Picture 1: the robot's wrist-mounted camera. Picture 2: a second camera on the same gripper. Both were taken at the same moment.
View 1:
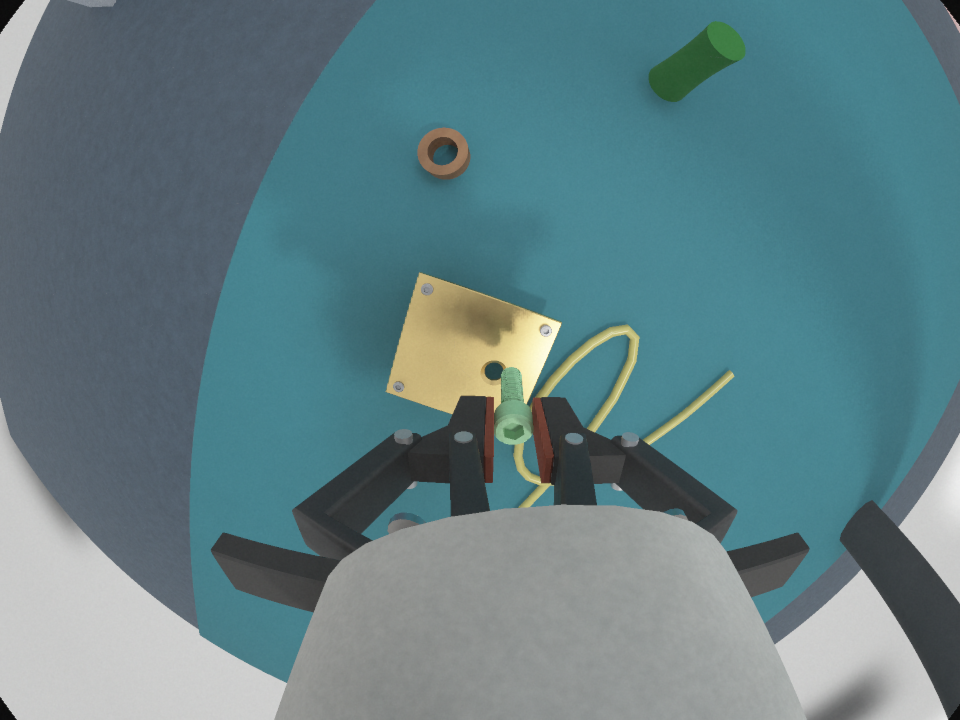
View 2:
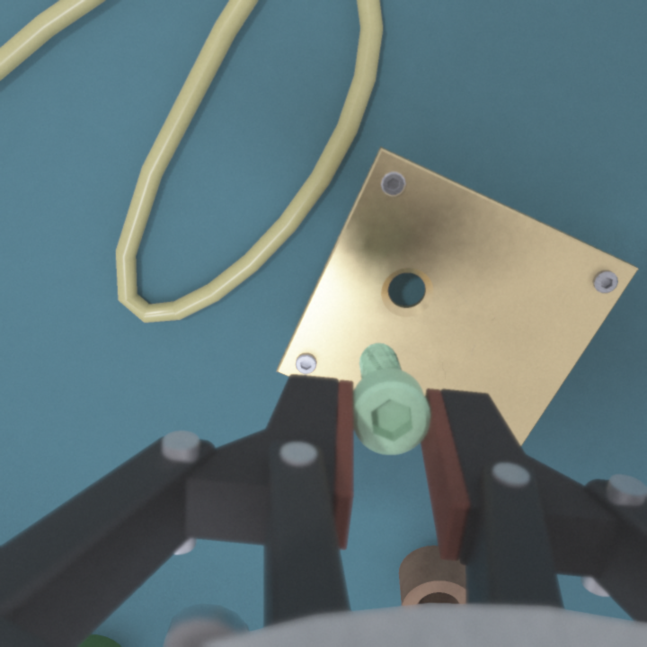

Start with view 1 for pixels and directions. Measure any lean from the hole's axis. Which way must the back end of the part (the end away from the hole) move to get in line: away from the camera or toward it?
Toward it
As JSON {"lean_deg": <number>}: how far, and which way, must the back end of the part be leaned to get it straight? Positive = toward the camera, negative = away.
{"lean_deg": 9.0}
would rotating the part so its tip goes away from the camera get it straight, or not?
yes
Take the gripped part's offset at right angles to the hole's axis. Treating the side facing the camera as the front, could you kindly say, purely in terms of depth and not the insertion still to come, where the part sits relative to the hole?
In front of it
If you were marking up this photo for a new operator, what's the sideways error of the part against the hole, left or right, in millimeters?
Right, 6.9 mm
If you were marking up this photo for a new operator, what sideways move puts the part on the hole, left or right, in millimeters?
Left, 6.9 mm
